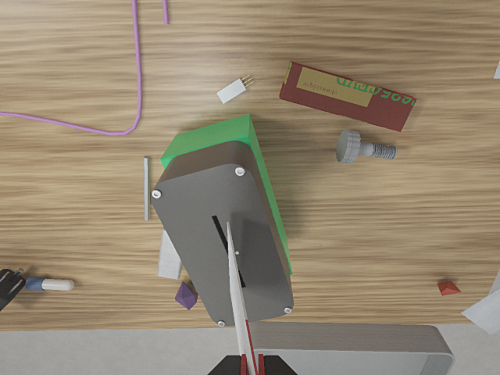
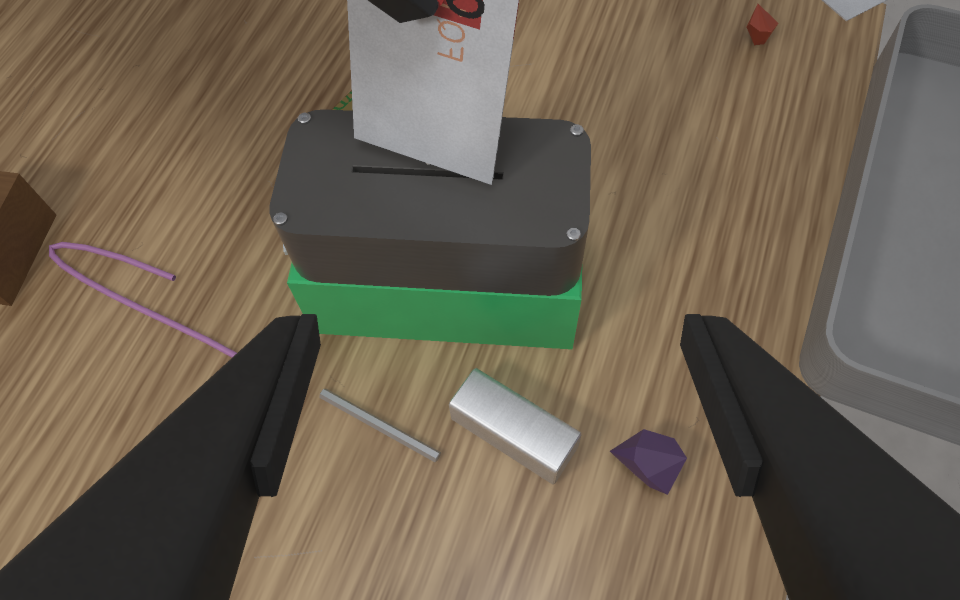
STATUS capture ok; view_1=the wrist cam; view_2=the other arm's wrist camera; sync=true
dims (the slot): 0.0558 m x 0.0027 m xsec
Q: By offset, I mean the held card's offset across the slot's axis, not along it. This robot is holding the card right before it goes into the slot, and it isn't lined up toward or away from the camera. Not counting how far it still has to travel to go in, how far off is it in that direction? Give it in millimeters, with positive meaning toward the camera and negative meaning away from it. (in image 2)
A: -0.8 mm
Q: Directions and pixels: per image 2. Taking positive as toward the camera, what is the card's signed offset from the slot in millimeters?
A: -0.8 mm
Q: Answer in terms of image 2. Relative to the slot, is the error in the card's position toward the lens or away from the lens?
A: Away from the lens
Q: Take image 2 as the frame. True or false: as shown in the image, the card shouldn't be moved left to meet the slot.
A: True
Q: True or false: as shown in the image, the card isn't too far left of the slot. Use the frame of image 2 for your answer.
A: False
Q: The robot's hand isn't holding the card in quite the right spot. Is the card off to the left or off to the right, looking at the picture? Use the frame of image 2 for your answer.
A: It's off to the left.
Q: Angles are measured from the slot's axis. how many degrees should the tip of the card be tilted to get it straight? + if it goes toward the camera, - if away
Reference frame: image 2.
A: -7°
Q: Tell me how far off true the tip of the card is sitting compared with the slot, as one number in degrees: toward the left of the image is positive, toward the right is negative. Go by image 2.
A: 8°
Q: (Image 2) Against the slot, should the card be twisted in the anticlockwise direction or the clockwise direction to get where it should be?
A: anticlockwise
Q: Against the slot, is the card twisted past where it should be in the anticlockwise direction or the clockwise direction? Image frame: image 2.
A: clockwise
